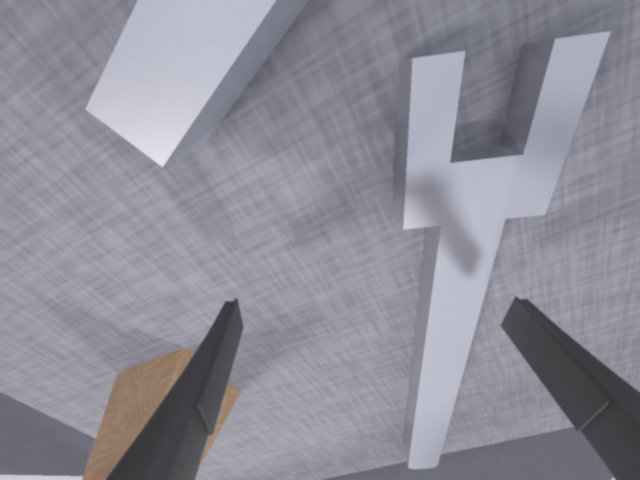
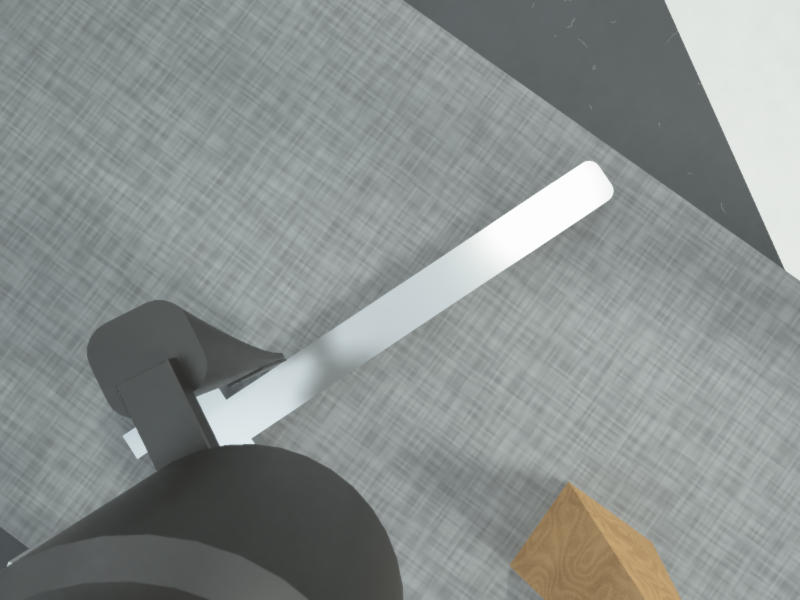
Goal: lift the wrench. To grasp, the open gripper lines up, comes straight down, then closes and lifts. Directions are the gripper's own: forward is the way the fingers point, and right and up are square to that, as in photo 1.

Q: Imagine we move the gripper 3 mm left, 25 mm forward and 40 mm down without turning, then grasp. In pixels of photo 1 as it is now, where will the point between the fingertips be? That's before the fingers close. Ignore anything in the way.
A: [354, 329]

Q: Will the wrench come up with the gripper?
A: No.

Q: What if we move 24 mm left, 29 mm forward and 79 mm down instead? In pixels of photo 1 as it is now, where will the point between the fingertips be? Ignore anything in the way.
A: [316, 365]
